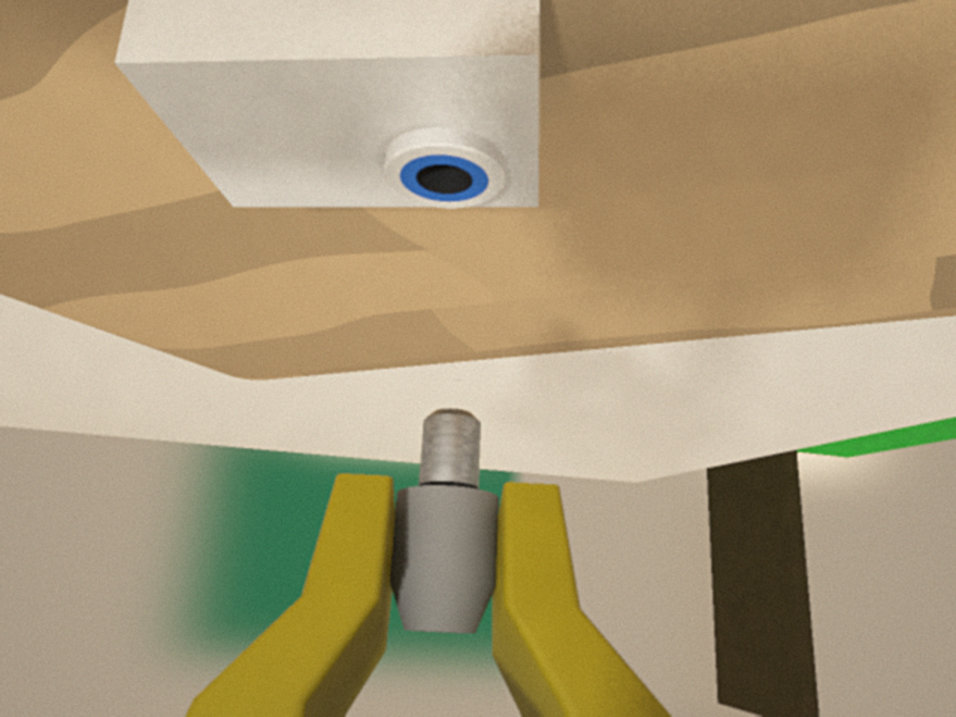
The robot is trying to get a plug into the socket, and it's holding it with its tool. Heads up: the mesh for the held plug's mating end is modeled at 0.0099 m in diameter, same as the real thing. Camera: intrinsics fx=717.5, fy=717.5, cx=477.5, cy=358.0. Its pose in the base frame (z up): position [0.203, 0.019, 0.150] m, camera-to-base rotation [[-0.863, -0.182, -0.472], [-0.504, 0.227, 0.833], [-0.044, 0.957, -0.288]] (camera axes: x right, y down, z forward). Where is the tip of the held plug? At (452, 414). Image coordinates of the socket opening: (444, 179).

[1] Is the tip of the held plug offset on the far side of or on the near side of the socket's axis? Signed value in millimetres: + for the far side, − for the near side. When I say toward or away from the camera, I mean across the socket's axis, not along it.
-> 4

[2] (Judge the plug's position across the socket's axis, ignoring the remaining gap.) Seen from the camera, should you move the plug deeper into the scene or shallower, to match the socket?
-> Shallower

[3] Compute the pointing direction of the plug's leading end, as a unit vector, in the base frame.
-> [-0.04, 0.07, -1.00]

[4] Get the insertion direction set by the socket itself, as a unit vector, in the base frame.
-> [0.00, 0.00, -1.00]

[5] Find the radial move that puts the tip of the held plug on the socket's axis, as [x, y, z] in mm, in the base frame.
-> [5.3, -1.6, 0.0]

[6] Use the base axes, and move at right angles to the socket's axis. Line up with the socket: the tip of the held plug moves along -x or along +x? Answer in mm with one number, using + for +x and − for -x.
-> 5

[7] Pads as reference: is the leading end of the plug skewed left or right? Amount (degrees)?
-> 0°

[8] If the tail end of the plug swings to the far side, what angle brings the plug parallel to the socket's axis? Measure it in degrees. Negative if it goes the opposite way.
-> 5

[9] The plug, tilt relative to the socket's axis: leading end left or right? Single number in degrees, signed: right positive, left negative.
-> 0

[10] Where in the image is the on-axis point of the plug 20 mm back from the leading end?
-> (445, 533)

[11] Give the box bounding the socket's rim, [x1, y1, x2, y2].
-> [415, 163, 473, 194]

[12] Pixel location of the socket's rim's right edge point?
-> (473, 181)

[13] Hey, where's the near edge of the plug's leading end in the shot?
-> (453, 408)

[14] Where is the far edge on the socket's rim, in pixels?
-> (443, 194)

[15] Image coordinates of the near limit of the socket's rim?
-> (444, 163)

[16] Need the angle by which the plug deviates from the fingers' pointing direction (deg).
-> 18

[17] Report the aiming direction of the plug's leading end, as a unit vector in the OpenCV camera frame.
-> [0.04, -0.93, 0.37]

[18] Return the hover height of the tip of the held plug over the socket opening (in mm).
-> 43

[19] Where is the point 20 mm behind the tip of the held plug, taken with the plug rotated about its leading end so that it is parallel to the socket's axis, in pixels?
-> (446, 534)

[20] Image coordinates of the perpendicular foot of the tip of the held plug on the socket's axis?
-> (429, 408)

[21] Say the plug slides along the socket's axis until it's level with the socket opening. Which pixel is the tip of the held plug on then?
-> (465, 191)

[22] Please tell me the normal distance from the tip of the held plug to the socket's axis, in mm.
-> 6
